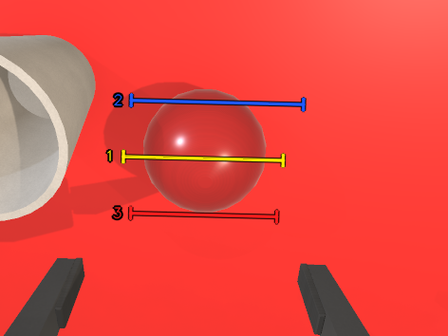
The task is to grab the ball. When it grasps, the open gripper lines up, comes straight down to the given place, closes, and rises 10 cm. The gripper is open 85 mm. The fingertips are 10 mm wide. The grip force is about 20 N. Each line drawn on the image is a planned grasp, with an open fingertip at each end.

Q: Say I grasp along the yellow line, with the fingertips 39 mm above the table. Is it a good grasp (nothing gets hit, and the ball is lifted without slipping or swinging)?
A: Yes.
